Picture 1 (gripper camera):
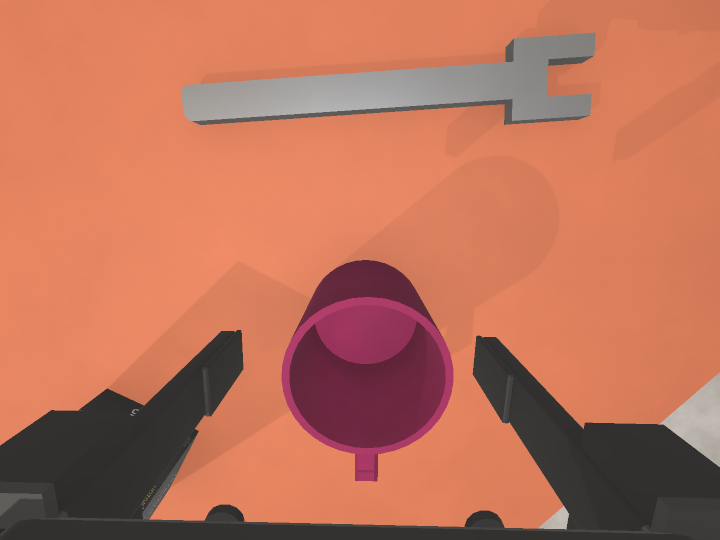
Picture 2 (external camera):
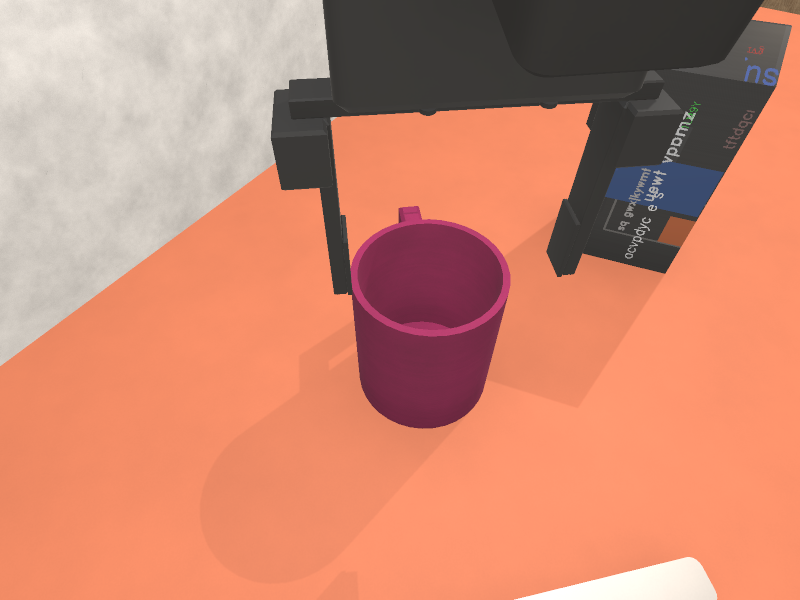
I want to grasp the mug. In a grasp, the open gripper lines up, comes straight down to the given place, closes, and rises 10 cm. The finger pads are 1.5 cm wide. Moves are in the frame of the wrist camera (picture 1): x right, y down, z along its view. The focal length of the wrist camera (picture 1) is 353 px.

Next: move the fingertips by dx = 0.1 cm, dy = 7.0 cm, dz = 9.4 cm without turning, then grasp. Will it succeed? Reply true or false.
true

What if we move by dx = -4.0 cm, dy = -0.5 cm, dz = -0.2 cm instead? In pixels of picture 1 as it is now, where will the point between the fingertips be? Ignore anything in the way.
(247, 339)

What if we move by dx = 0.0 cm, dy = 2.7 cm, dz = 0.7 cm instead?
(358, 417)
